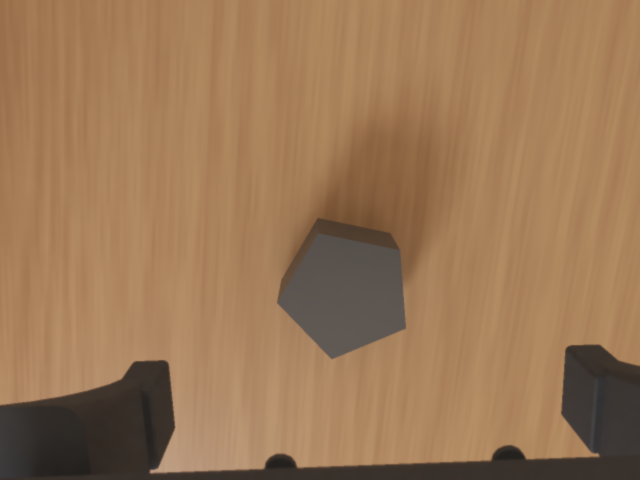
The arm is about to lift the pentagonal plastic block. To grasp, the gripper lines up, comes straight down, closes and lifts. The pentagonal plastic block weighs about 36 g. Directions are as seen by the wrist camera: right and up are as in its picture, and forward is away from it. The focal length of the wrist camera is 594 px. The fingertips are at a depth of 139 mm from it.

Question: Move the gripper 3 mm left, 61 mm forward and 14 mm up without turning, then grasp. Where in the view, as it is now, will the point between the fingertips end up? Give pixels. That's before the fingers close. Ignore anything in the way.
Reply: (344, 301)

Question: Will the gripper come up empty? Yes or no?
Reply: Yes
